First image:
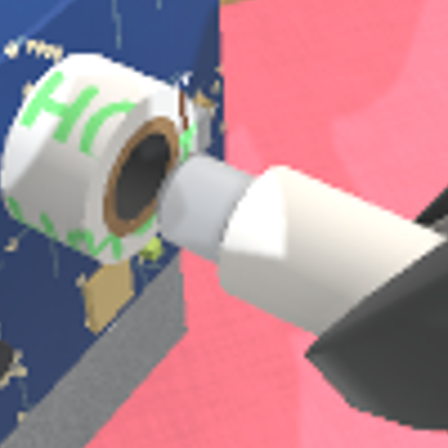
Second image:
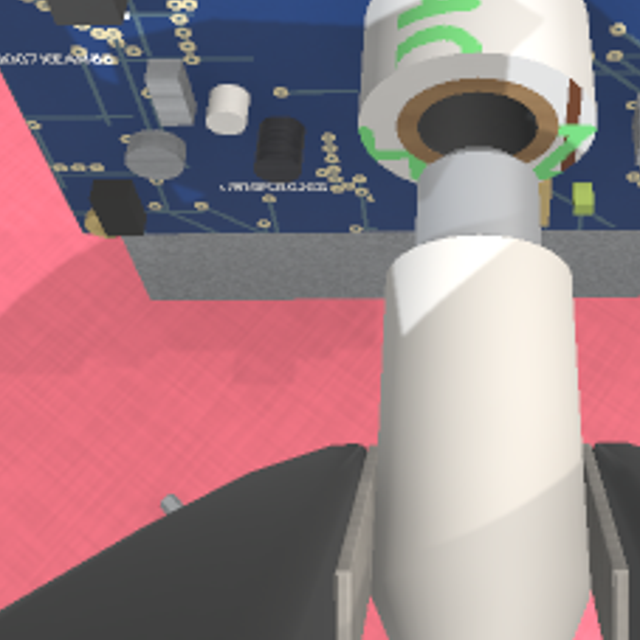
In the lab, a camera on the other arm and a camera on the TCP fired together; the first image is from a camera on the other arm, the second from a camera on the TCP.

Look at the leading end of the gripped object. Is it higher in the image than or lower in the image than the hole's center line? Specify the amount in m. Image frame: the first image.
0.0001 m lower
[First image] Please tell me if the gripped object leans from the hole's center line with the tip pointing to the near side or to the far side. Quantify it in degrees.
0°
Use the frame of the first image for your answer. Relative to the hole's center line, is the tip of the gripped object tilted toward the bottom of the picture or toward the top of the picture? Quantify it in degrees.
0°
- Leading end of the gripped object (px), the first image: (174, 192)
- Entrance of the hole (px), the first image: (142, 176)
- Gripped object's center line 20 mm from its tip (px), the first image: (294, 247)
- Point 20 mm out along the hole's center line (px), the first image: (259, 230)
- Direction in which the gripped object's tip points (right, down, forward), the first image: [-0.84, -0.37, 0.40]
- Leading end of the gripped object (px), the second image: (478, 170)
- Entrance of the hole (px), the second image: (477, 128)
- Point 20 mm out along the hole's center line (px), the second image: (479, 284)
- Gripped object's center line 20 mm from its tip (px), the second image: (479, 335)
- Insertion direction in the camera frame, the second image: [-0.01, -0.79, 0.62]
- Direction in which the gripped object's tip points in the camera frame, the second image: [0.00, -0.79, 0.62]
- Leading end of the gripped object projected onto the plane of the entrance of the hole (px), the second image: (477, 128)
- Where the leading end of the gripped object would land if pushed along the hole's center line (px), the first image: (142, 177)
